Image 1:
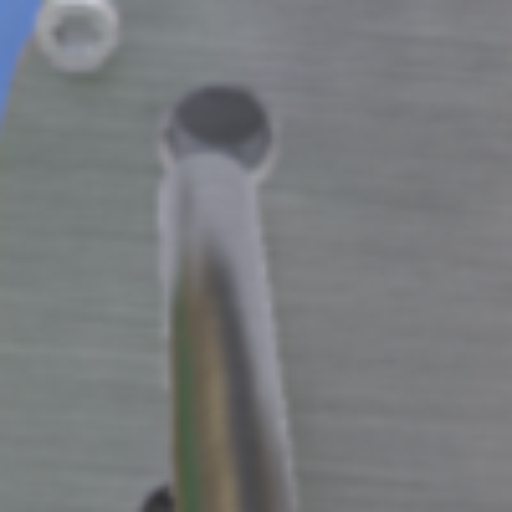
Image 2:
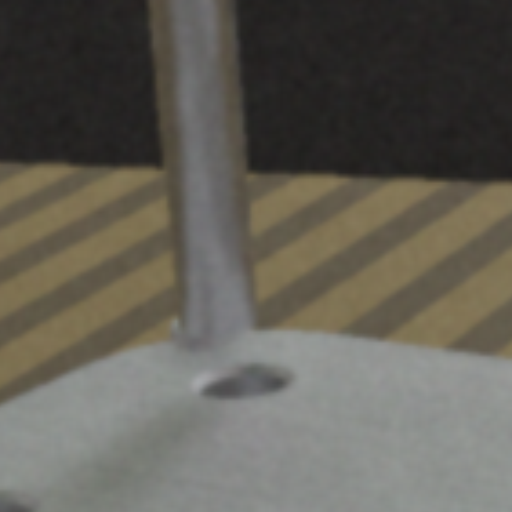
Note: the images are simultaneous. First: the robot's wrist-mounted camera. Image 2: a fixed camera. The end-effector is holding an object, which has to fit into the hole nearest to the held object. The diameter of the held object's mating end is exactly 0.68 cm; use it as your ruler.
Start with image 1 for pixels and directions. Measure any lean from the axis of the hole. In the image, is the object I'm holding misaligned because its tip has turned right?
No

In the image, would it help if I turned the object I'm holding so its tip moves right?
Yes

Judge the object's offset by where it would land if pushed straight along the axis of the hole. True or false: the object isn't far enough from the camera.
False

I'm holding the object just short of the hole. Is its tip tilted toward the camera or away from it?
Toward the camera.
